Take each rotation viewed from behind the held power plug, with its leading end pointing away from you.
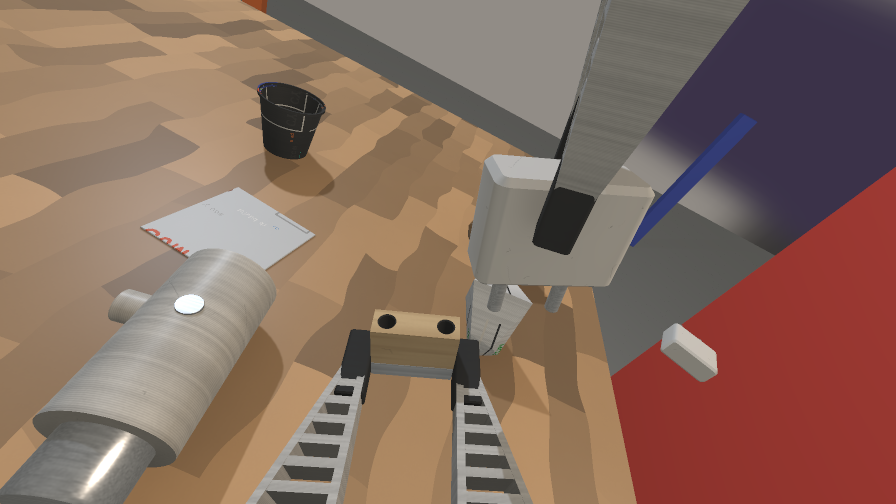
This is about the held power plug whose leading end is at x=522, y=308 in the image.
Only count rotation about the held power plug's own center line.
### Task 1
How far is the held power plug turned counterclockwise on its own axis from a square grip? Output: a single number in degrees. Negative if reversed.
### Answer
24
